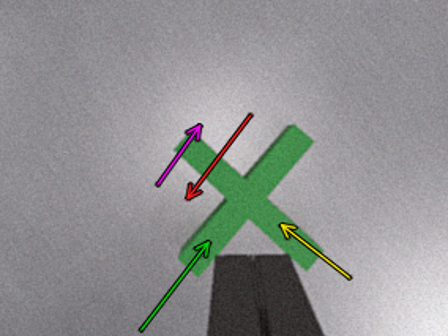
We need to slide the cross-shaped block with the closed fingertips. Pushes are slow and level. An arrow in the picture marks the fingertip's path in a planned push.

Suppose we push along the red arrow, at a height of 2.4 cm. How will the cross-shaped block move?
It slides, and turns counterclockwise by about 40° (seen from above).

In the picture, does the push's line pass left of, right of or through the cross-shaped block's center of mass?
Left of it

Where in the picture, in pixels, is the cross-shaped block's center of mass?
[245, 196]

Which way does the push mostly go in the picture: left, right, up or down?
down

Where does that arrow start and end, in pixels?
From [250, 115] to [187, 198]
